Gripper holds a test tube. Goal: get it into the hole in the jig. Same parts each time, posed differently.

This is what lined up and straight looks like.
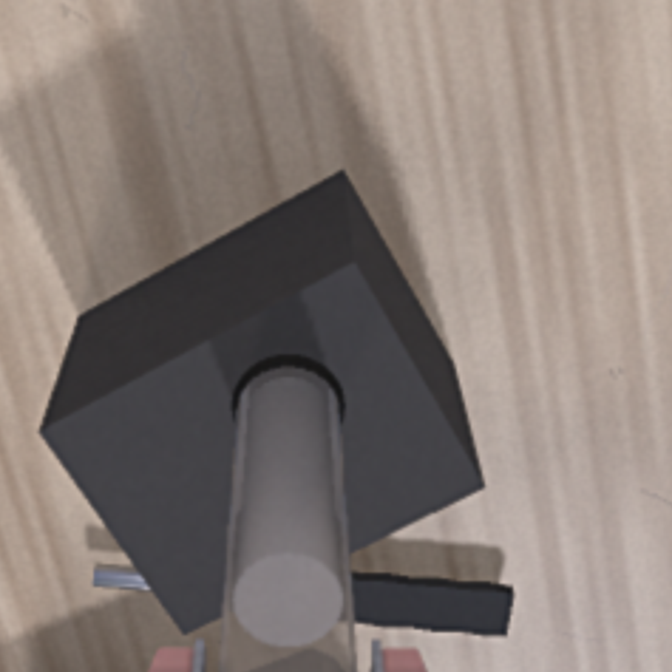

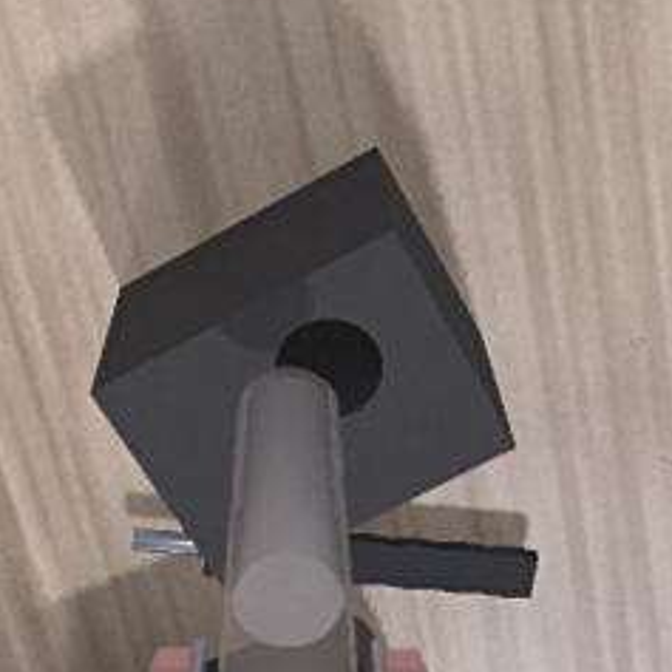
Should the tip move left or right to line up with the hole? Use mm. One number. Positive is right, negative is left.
+5

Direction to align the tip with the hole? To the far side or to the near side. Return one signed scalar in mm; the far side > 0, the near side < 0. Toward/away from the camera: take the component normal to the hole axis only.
0

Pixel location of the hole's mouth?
(328, 369)

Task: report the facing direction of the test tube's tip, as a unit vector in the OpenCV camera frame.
[0.00, -0.43, 0.90]

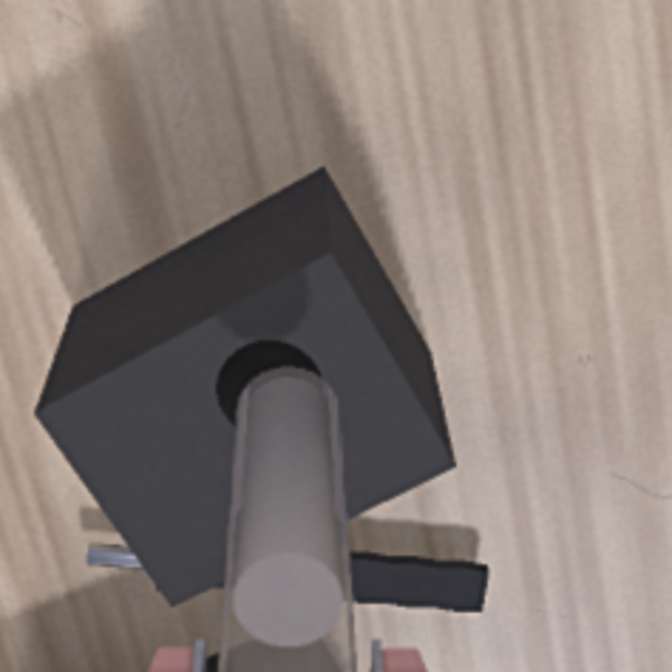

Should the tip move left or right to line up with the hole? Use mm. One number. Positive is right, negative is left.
-2

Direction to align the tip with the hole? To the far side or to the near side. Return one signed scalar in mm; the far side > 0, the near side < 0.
+3

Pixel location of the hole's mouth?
(269, 389)

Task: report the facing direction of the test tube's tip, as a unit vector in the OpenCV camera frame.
[0.00, -0.43, 0.90]

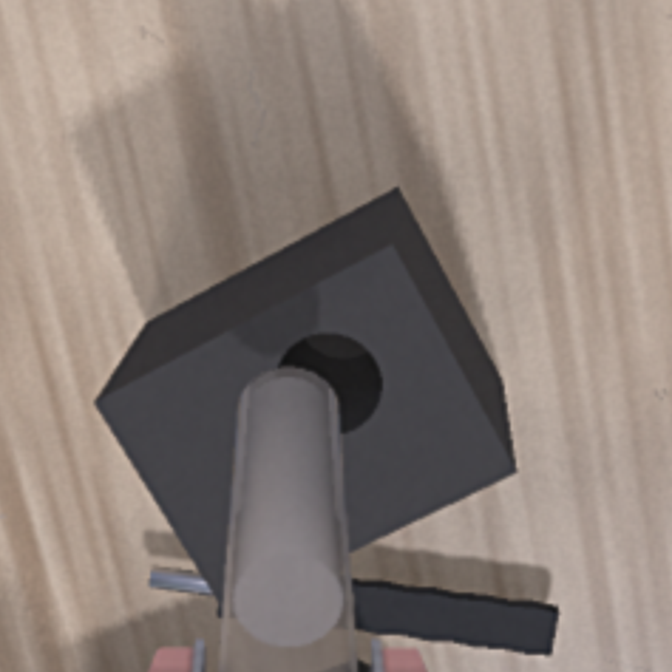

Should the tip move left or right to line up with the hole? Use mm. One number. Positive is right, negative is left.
+4

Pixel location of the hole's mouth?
(328, 384)

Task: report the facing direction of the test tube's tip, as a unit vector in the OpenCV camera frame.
[0.00, -0.43, 0.90]

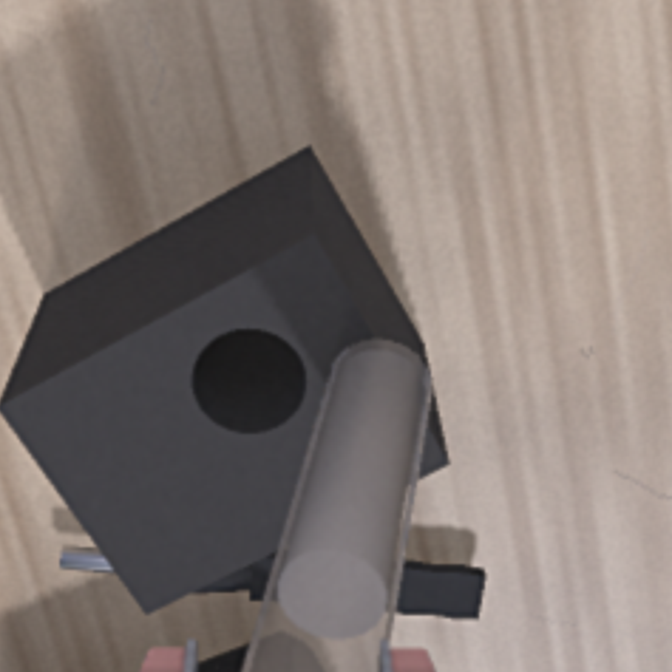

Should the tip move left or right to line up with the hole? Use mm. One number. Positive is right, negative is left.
-15

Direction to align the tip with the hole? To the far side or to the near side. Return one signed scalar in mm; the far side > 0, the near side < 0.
0

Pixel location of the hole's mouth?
(249, 381)

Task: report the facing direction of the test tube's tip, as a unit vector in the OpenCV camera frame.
[0.16, -0.50, 0.85]
